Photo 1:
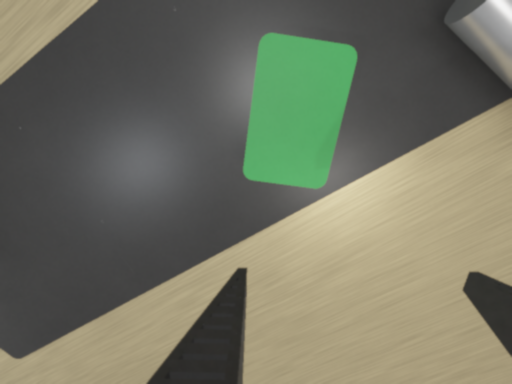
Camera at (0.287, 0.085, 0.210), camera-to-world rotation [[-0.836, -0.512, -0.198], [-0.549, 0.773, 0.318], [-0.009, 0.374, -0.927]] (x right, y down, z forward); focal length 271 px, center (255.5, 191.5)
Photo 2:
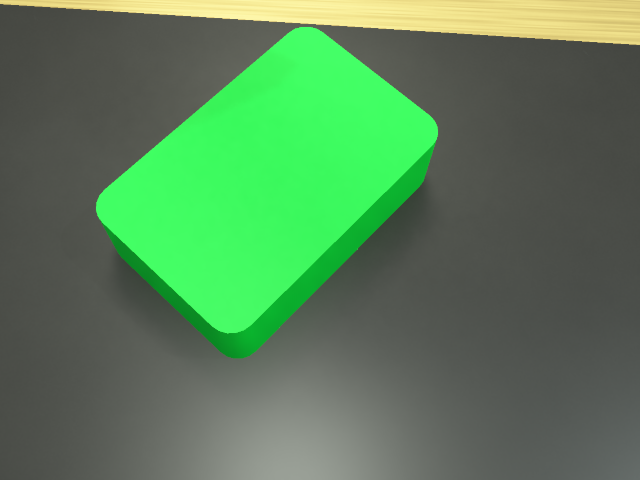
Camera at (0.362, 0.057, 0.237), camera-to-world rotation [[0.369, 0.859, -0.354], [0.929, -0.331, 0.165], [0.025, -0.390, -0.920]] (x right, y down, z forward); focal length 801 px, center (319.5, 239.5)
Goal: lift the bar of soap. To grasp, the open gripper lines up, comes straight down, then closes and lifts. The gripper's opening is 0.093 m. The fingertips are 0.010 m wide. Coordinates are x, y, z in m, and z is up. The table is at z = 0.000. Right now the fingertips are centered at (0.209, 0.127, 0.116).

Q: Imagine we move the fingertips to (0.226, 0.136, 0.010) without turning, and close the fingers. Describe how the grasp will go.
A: A finger catches its edge, and pushes it aside.

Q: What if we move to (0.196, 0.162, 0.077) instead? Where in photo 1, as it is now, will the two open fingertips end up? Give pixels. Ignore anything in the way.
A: (236, 283) and (389, 286)

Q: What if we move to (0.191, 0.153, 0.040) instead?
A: (252, 243) and (380, 245)

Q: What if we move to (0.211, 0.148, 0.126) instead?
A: (215, 325) and (439, 329)

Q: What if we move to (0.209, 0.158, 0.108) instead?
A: (214, 308) and (403, 311)

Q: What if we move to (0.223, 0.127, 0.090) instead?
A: (225, 230) and (409, 233)

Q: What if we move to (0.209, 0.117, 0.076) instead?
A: (260, 216) and (429, 219)
